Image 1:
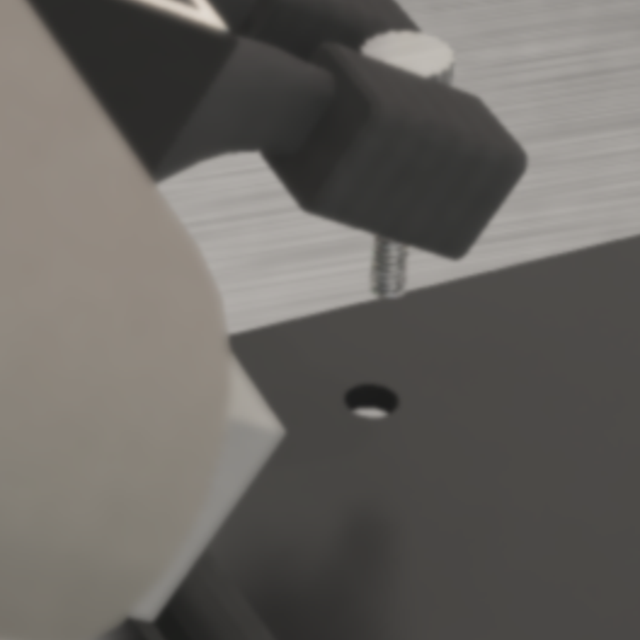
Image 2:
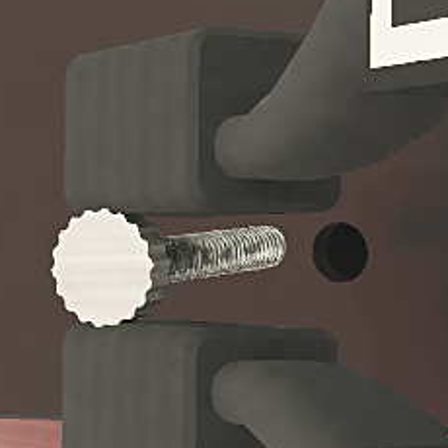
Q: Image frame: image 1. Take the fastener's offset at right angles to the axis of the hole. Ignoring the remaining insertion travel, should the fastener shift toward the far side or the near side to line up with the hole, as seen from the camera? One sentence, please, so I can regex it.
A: It should shift toward the far side.

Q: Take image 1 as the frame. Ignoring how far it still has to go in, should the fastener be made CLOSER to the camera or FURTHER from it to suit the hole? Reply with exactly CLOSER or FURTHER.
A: FURTHER

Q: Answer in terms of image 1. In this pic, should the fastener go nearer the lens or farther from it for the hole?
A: Farther
